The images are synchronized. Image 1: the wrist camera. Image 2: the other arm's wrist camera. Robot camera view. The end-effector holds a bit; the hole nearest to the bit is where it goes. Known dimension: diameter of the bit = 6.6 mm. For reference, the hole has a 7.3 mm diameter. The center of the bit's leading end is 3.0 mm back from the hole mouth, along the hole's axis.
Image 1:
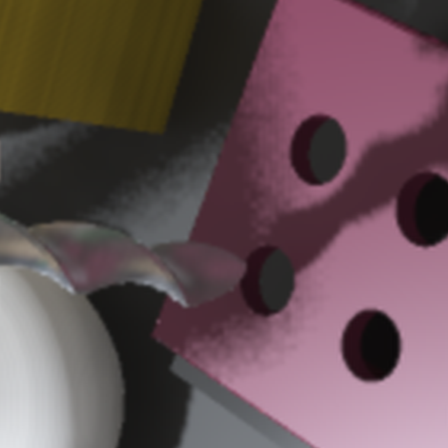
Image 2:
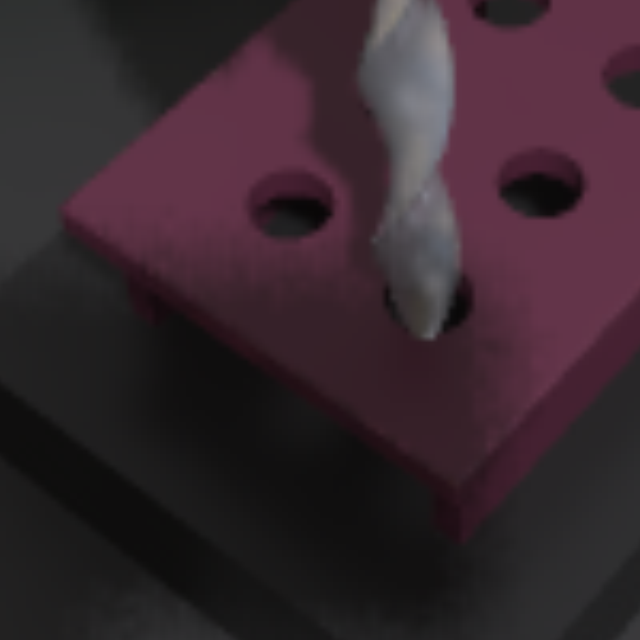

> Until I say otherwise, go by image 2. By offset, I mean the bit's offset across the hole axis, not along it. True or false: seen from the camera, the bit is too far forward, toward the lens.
True

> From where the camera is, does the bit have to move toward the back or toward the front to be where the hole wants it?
back

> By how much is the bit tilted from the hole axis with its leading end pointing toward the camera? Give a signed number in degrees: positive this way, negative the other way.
5.7

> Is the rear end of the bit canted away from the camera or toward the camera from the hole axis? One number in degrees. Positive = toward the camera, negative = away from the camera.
-5.7

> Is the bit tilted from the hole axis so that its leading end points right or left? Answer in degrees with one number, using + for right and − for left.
2.4

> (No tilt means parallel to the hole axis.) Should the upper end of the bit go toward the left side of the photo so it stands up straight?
No
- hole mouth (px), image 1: [267, 280]
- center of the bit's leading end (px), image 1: [222, 279]
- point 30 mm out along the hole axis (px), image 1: [49, 273]
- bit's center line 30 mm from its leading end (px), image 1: [18, 249]
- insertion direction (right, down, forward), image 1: [0.57, 0.04, 0.82]
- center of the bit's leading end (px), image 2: [418, 309]
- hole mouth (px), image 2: [429, 296]
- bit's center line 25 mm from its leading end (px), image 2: [403, 61]
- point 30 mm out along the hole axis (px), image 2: [432, 28]
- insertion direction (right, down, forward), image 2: [0.02, 0.48, 0.87]
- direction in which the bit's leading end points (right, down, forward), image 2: [0.06, 0.57, 0.82]
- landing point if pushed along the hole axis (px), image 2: [418, 331]
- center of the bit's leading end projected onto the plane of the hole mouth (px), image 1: [241, 280]

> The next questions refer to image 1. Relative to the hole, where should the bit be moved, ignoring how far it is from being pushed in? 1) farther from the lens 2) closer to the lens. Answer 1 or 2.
2

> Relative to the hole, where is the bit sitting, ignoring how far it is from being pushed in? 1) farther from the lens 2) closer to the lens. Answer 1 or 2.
1
